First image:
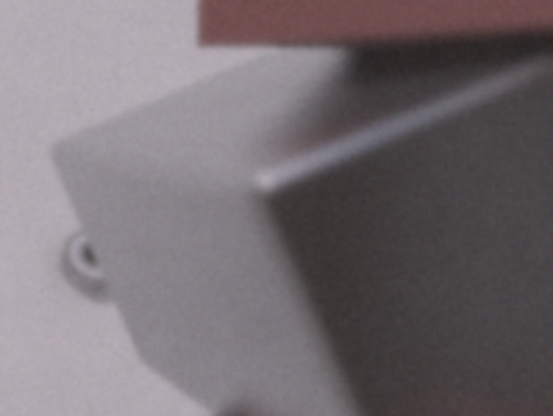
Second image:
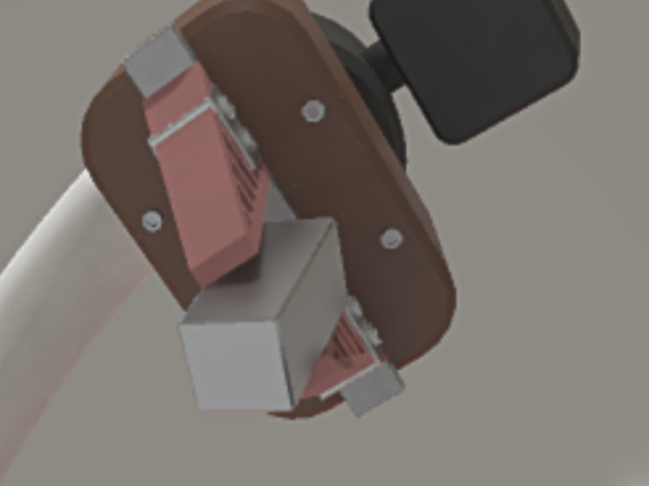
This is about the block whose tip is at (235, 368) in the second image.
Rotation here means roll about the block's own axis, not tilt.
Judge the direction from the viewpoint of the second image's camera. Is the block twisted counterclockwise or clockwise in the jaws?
Clockwise

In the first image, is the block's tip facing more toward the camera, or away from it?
Away

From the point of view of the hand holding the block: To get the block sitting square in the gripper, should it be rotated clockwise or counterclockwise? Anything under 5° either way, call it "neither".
Clockwise
